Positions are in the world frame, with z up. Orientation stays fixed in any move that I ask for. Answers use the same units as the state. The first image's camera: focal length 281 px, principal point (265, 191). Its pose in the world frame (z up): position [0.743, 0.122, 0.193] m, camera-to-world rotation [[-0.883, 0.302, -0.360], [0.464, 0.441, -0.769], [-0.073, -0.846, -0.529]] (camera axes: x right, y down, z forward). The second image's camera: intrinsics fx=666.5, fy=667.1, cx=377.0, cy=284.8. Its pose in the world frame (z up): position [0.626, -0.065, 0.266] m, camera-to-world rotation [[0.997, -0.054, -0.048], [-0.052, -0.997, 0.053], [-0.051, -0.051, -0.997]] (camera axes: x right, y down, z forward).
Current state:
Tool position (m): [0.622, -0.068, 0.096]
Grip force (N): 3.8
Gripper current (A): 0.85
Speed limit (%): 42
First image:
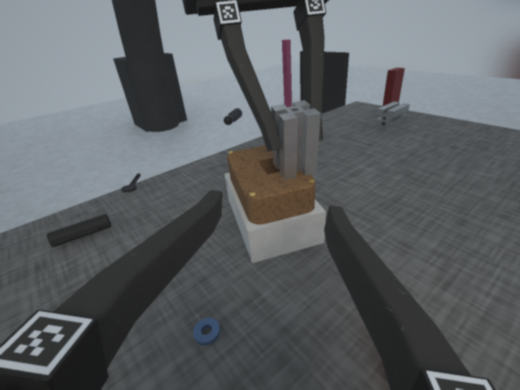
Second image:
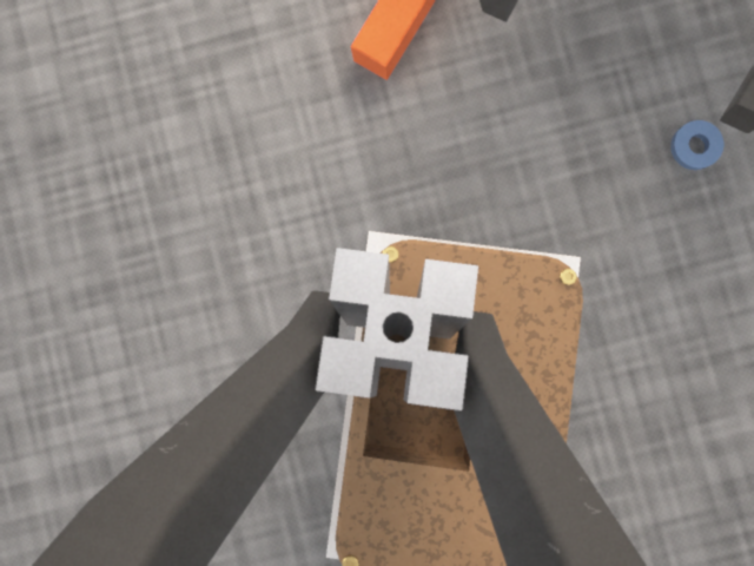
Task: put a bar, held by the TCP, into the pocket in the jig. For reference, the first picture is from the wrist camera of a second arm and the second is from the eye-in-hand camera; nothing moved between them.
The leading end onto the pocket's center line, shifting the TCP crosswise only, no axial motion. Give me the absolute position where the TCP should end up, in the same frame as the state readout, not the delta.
[0.628, -0.087, 0.096]
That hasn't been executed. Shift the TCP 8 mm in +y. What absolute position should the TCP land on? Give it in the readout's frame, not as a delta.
[0.622, -0.060, 0.096]
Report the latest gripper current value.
0.85 A
